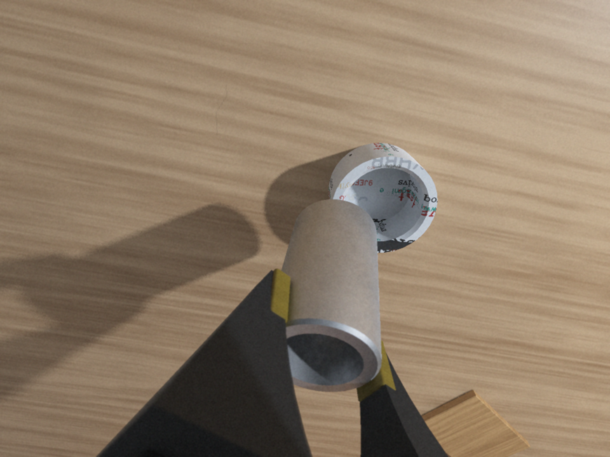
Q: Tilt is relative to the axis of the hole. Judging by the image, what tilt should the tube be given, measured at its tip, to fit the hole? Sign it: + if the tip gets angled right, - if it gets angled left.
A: -11°
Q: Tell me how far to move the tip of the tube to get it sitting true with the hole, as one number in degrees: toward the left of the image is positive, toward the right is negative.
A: 11°
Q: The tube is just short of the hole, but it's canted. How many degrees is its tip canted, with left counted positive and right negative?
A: -11°
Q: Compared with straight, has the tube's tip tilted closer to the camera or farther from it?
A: Closer to the camera.
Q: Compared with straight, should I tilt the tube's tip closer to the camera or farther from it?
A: Farther from the camera.
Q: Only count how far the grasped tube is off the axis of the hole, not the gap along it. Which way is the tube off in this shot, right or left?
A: It's off to the left.
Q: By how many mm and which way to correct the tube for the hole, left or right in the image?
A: 26.8 mm right
